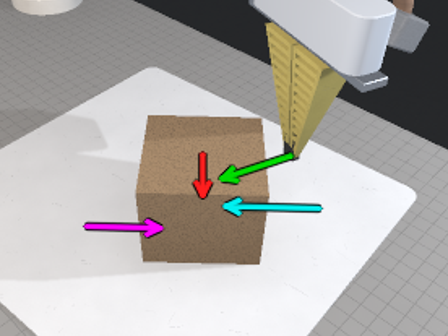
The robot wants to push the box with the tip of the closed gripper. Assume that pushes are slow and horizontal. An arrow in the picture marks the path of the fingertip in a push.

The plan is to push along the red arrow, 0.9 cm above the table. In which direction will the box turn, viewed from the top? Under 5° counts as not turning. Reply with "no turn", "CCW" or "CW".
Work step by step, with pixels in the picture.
The push goes from [202, 154] to [202, 195].
In the picture, it goes mostly down.
The center of mass is at [203, 188]. Projected to the push's height, it's at [202, 213].
The push's line passes through the center of mass.
Pushing down, through the center of mass, slides it with almost no turn.
Answer: no turn
